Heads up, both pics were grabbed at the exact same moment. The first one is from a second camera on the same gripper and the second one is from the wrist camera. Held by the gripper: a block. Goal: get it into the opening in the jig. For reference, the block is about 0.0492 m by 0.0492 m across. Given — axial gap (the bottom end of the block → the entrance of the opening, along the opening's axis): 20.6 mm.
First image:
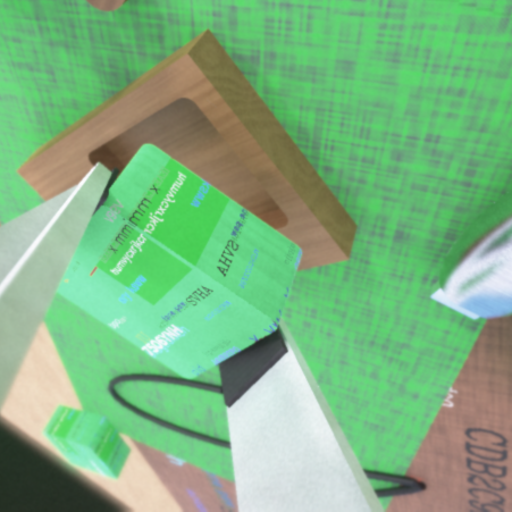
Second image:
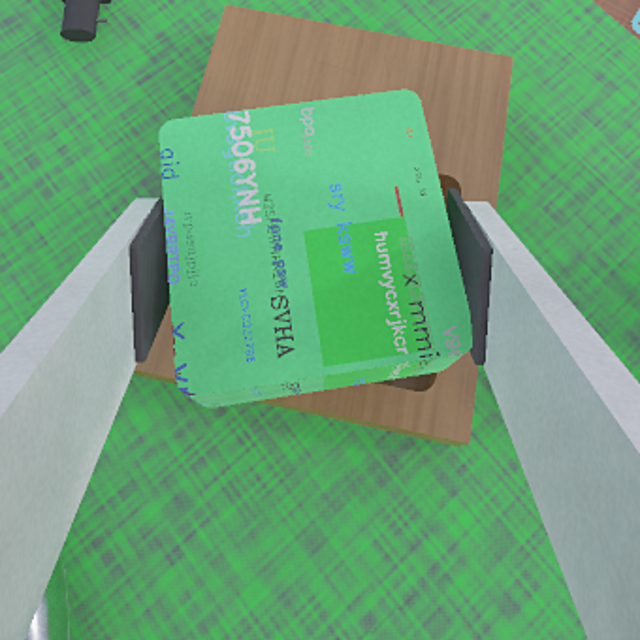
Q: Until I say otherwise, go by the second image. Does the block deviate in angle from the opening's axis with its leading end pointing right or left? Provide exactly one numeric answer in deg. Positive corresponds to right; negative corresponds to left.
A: 0
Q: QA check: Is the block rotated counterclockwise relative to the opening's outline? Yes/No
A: Yes
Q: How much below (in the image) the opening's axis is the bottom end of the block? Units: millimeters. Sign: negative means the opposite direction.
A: 6.7
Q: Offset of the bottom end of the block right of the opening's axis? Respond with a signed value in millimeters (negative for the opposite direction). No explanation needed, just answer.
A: -7.2
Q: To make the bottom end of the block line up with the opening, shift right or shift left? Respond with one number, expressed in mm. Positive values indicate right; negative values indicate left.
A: 7.2
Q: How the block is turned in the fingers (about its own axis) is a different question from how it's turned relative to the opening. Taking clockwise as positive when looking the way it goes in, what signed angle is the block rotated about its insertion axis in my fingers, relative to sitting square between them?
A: -9°
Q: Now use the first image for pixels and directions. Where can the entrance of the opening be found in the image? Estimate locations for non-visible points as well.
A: x=182, y=188
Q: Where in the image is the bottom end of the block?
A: x=185, y=240
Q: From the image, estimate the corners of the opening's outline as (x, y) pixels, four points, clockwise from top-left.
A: x=84, y=155, x=187, y=93, x=293, y=224, x=178, y=258
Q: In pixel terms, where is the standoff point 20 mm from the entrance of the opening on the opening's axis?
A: x=155, y=231
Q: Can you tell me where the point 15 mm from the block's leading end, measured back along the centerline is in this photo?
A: x=163, y=280
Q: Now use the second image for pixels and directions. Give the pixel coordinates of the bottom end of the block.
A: x=308, y=263
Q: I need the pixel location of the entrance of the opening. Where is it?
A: x=340, y=257
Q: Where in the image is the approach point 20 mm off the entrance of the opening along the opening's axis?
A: x=343, y=232
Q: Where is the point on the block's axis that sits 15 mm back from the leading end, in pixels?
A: x=308, y=242
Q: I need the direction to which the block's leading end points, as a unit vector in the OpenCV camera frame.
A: [-0.01, 0.42, 0.91]
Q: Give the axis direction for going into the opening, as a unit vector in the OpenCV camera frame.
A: [-0.01, 0.42, 0.91]
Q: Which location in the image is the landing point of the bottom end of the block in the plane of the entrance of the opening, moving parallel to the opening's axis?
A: x=308, y=286
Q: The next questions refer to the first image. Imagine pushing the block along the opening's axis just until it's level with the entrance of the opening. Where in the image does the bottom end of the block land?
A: x=211, y=193
